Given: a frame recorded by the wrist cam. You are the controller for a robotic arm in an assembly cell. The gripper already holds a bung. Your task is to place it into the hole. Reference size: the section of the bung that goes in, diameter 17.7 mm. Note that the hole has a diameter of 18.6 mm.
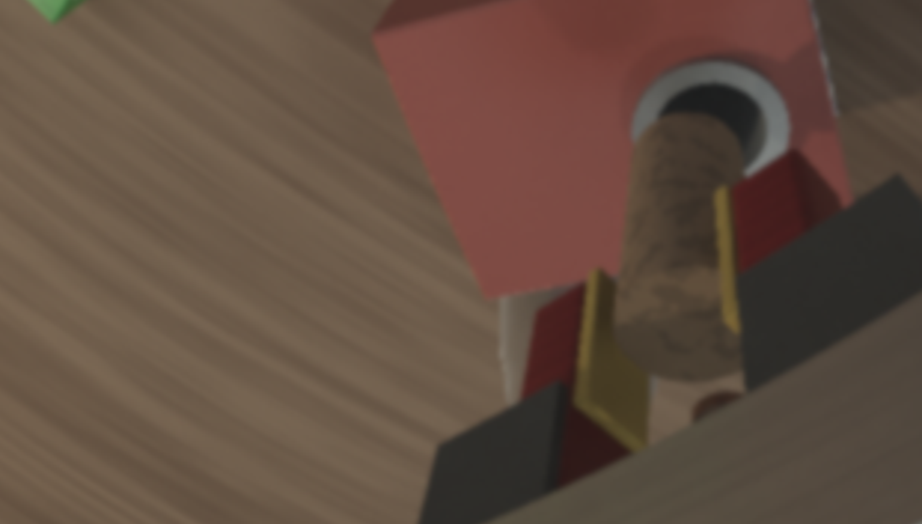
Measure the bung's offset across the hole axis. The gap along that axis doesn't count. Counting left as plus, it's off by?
4.1 mm
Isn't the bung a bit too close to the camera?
Yes
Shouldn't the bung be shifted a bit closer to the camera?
No
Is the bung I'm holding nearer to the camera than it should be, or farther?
It's nearer than it should be.
